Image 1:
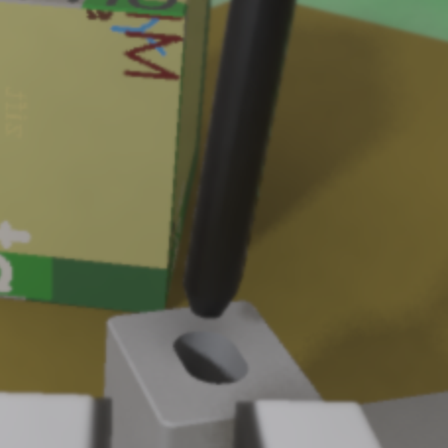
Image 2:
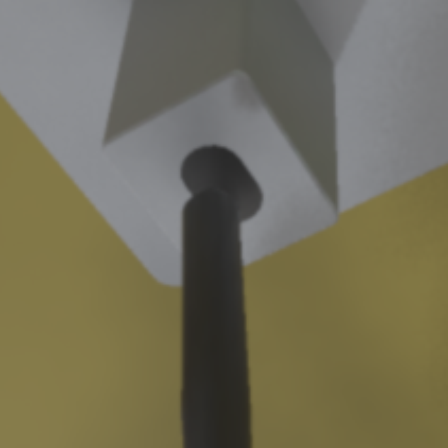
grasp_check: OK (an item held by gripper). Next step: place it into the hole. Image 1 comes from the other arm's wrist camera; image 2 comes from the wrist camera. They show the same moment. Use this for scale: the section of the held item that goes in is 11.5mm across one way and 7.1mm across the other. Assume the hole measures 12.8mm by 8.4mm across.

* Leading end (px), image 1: (208, 305)
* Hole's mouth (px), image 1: (210, 356)
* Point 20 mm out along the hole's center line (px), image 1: (223, 219)
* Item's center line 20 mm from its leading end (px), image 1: (234, 162)
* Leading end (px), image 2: (210, 211)
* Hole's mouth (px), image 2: (221, 185)
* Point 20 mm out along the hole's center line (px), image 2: (213, 286)
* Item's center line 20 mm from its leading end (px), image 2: (213, 314)
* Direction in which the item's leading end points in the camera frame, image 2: [0.01, -0.72, 0.69]
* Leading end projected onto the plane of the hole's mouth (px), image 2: (213, 178)
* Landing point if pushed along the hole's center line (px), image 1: (204, 351)
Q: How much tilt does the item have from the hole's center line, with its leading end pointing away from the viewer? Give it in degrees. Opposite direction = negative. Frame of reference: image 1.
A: -1.2
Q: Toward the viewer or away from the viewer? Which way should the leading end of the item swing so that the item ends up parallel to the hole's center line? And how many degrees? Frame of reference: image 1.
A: 1.2° away
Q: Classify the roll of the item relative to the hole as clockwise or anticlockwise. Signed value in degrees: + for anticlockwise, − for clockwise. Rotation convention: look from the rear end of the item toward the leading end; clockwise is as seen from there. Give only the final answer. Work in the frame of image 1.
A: -30.0
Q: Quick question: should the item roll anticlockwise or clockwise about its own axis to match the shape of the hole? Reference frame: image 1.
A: Anticlockwise
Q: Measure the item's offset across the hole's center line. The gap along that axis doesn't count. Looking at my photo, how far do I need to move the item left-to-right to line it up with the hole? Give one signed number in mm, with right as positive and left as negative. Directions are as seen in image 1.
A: +0.9 mm
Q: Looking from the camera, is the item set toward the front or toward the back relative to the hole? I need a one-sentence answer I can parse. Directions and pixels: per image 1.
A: It is set toward the back.
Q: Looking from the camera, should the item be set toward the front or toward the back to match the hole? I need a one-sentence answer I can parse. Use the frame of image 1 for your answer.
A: It should be set toward the front.
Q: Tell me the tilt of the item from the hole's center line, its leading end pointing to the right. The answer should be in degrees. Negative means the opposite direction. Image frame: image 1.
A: -4.4
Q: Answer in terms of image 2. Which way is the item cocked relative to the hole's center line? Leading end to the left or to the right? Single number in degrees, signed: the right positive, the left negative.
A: -4.0
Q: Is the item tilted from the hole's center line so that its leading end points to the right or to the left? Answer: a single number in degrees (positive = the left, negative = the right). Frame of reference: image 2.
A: 4.0
